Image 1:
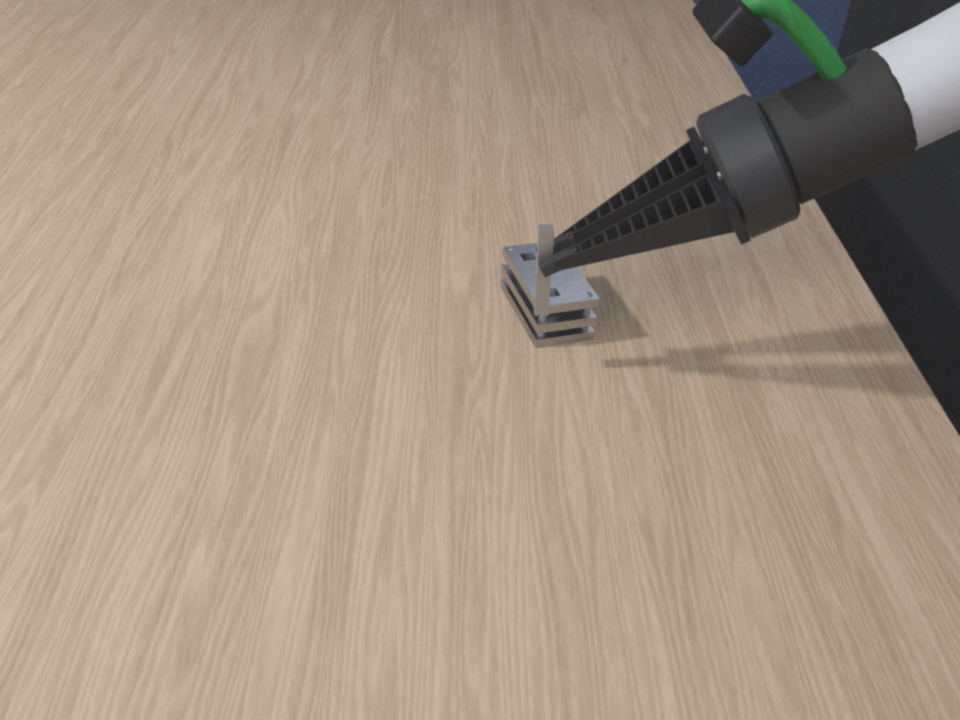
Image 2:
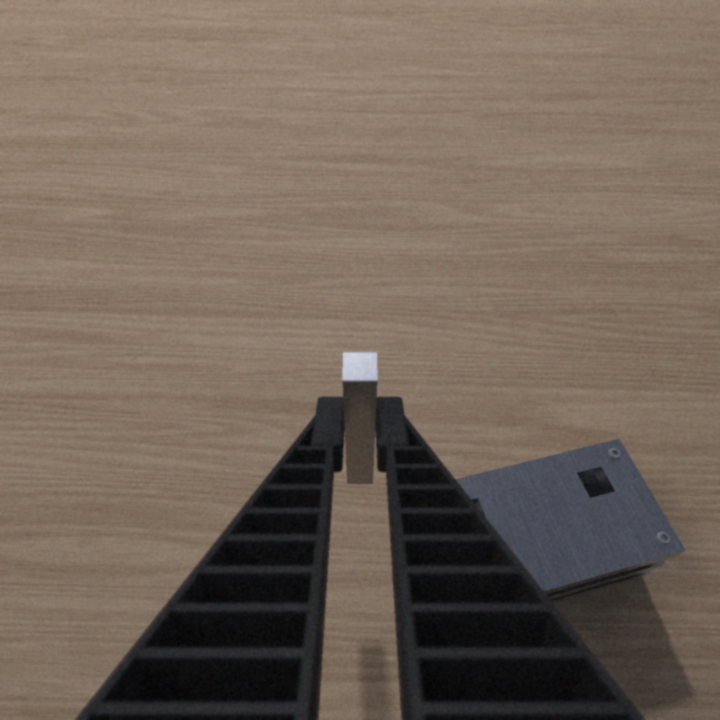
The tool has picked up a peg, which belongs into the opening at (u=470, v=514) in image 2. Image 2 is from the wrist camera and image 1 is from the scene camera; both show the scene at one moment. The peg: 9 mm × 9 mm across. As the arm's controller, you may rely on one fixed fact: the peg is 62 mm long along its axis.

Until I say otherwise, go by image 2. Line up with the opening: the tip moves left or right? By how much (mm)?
40.7 mm right
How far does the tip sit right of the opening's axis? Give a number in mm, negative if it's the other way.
-40.7
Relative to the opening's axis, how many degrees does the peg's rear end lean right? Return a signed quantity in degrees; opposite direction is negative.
0
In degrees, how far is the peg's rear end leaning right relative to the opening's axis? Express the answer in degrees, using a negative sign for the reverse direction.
0
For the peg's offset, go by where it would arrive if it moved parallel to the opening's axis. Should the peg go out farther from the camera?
No
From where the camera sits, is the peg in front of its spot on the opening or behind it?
behind
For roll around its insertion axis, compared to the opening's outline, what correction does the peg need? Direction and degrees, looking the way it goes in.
Counterclockwise 14°
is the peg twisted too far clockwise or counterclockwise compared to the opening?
clockwise
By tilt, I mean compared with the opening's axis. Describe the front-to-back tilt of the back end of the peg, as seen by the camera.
Leaning away from the camera
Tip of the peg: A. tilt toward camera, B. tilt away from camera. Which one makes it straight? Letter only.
B
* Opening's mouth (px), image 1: [551, 292]
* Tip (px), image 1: [541, 311]
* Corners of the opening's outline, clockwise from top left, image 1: [541, 289], [555, 287], [560, 295], [546, 297]
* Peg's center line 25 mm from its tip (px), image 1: [543, 279]
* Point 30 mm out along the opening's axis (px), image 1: [555, 255]
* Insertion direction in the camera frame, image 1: [-0.04, 0.80, 0.60]
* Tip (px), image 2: [360, 471]
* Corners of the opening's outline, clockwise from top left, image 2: [451, 504], [478, 497], [488, 524], [461, 531]
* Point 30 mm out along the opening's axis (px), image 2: [485, 480]
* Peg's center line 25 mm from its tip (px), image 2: [360, 436]
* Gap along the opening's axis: 10.5 mm
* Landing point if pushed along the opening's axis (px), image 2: [360, 483]
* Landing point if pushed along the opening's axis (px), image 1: [539, 324]
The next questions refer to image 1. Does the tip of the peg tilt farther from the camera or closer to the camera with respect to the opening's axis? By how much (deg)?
0°
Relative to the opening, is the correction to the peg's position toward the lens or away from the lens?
Away from the lens
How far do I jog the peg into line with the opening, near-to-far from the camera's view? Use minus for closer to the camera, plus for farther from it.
+40.3 mm
